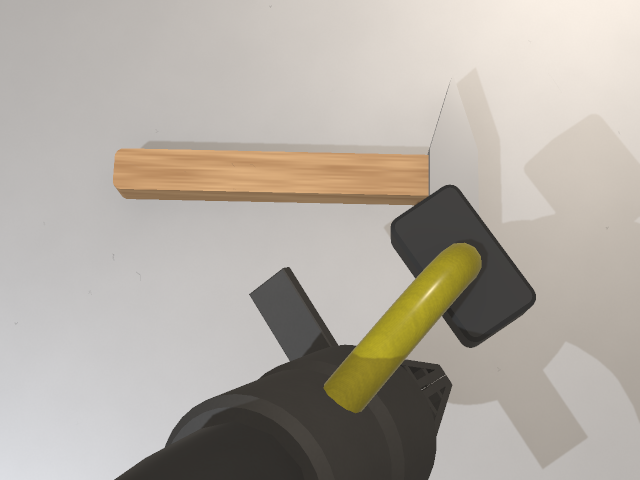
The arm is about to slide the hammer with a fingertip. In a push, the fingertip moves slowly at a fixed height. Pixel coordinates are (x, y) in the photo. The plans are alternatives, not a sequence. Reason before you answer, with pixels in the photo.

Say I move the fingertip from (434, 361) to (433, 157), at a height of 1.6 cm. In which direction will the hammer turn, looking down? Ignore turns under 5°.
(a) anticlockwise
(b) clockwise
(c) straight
Center of mass: (432, 184)
The line of the push goes through the center of mass.
That leaves almost no lever to turn it.
Answer: c

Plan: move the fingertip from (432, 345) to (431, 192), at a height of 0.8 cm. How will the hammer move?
Center of mass: (432, 184)
The line of the push goes through the center of mass.
That leaves almost no lever to turn it.
Answer: It slides along with almost no turn.

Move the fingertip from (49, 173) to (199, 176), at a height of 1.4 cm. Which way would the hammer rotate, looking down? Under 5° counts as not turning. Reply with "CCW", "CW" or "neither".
Center of mass: (432, 184)
Looking along the push, its line passes 0.1 cm left of the center of mass.
That leaves almost no lever to turn it.
Answer: neither
